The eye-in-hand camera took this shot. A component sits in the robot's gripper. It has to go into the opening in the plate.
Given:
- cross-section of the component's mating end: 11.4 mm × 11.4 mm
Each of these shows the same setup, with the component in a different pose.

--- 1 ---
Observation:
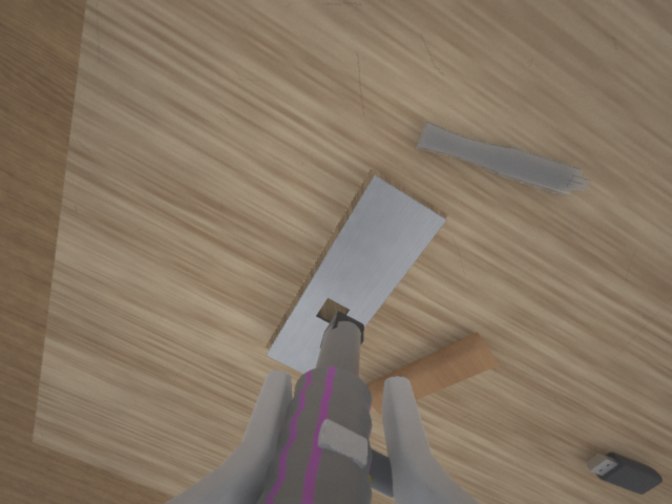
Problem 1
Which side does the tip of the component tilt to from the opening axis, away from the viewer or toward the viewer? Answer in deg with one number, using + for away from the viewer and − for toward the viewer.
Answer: -1.3
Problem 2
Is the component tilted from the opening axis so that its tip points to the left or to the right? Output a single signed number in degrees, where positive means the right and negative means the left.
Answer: 4.2
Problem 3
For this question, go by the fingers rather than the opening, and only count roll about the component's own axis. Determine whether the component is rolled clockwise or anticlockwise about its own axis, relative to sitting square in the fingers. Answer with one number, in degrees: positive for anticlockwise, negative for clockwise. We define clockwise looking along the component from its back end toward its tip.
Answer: -26.2
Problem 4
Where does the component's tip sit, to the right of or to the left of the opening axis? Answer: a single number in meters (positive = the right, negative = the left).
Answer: 0.0057
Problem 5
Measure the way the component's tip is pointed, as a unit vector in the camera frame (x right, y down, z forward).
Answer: [0.15, -0.34, 0.93]
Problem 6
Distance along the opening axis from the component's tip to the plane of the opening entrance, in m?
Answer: 0.0254 m

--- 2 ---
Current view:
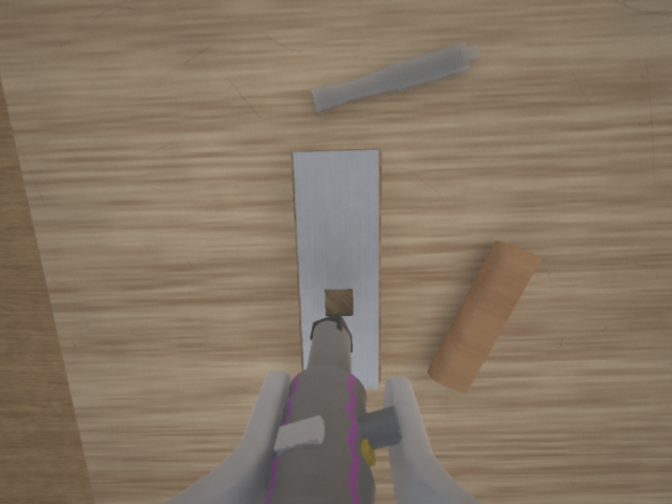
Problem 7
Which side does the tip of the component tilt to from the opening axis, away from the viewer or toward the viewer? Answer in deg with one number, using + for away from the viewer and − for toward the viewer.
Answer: -10.5
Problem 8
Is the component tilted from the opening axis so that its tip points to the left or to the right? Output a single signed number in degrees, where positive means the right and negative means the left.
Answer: 1.4
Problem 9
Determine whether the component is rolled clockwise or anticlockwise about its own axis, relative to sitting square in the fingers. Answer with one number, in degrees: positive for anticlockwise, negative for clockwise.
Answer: 25.8
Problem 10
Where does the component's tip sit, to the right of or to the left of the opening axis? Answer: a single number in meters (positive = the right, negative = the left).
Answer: -0.0025
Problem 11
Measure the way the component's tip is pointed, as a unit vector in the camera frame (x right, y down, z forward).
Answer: [0.04, -0.32, 0.95]
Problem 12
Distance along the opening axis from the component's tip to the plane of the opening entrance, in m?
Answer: 0.0173 m

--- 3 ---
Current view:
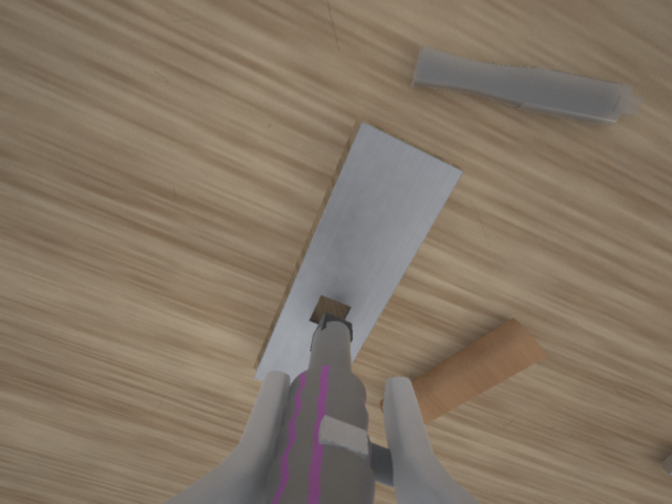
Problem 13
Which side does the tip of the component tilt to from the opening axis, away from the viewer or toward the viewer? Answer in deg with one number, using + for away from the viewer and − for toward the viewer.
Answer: -1.2
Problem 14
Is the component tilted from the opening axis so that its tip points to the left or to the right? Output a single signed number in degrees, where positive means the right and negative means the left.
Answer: 0.4
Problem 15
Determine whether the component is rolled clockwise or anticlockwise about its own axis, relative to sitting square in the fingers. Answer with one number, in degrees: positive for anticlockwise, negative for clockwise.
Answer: -24.3
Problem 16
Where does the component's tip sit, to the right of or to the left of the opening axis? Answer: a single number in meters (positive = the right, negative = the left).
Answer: 0.0014
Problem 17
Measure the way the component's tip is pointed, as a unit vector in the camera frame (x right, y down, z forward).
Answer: [0.04, -0.32, 0.95]
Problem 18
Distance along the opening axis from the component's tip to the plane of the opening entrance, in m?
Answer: 0.0031 m

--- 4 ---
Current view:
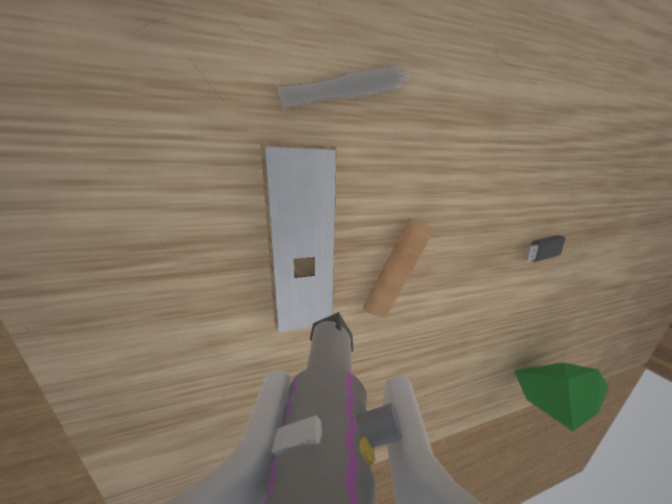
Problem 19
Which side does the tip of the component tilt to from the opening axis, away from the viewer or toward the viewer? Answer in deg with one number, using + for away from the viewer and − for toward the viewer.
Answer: 7.5
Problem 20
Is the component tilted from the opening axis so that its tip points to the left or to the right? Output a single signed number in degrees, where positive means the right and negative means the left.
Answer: 17.4
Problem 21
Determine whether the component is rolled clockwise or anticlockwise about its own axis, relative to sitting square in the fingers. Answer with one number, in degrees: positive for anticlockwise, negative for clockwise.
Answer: 29.0
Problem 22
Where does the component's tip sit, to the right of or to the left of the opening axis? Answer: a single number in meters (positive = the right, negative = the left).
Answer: 0.0013
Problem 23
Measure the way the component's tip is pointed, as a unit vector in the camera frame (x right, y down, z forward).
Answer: [0.04, -0.32, 0.95]
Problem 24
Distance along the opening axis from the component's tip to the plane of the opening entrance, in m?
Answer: 0.0572 m

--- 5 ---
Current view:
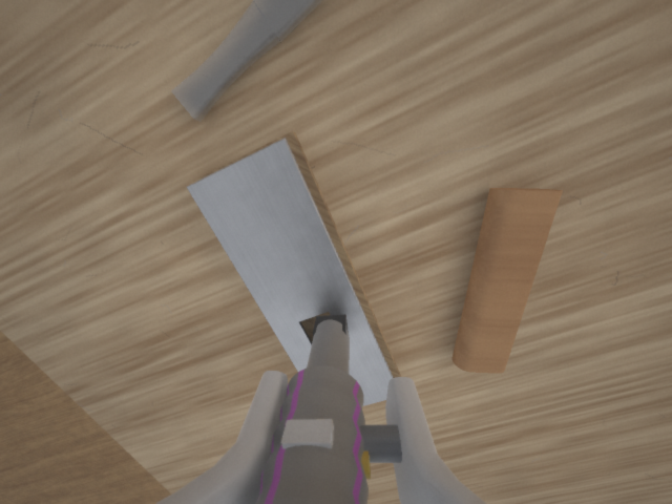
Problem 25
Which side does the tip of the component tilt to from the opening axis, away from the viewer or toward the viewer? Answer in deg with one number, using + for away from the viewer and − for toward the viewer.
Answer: -1.0
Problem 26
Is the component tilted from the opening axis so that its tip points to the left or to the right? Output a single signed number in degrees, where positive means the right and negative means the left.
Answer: 1.7
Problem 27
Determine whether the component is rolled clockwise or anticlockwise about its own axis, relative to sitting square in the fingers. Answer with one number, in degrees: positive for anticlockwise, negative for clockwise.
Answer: 8.7
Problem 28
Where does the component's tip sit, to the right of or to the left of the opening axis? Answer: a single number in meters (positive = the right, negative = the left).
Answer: 0.0049
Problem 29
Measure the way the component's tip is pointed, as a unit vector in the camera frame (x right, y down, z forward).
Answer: [0.07, -0.33, 0.94]
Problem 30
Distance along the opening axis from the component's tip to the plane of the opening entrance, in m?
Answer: 0.0004 m

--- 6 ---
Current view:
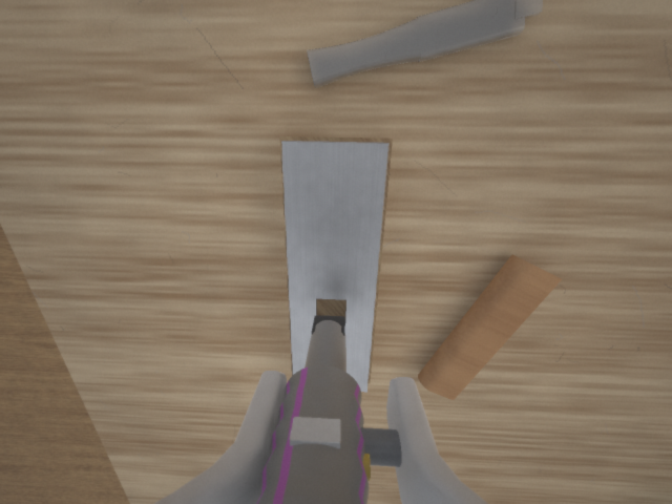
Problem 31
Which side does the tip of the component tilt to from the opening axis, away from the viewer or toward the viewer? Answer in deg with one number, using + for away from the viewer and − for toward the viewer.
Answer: 0.0
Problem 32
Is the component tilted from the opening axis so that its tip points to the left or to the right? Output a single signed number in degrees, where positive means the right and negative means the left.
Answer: 0.0
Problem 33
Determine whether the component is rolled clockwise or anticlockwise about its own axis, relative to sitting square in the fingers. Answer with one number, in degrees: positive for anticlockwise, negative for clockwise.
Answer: 0.0
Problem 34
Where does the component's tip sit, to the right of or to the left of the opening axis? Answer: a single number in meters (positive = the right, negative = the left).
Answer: 0.0000
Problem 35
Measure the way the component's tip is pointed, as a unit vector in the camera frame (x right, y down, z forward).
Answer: [0.04, -0.32, 0.95]
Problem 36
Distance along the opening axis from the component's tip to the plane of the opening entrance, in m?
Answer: 0.0096 m

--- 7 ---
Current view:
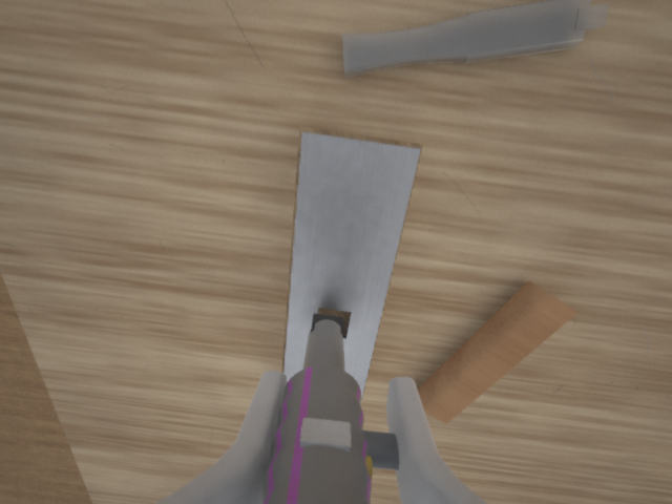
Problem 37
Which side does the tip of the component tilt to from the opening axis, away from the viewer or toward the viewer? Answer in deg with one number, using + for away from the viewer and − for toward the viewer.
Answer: 0.0
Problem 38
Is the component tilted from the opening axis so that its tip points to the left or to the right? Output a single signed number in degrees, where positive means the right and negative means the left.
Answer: -2.3
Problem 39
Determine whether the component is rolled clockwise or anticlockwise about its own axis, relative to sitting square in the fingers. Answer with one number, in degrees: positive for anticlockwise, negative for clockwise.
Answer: -7.7
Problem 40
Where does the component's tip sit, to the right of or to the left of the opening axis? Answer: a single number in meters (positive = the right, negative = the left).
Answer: -0.0024
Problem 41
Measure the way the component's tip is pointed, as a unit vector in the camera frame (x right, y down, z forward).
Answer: [0.00, -0.33, 0.94]
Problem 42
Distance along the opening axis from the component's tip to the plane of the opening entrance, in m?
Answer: 0.0019 m

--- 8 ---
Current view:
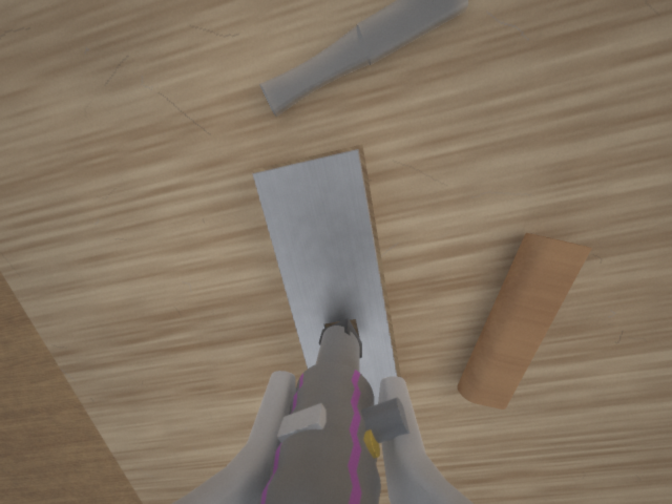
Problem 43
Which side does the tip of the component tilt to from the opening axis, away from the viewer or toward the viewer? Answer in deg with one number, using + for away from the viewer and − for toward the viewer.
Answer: 2.4
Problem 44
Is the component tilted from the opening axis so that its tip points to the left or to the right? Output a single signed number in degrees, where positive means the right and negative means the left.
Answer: 2.8
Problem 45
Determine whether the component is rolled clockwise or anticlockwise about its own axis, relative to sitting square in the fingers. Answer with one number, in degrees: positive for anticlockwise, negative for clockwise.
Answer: 29.9
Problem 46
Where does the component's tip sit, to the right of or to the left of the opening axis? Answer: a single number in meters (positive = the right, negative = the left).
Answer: -0.0002
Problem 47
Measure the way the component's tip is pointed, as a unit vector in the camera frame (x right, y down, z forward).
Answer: [0.10, -0.22, 0.97]
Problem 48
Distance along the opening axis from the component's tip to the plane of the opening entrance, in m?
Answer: 0.0015 m
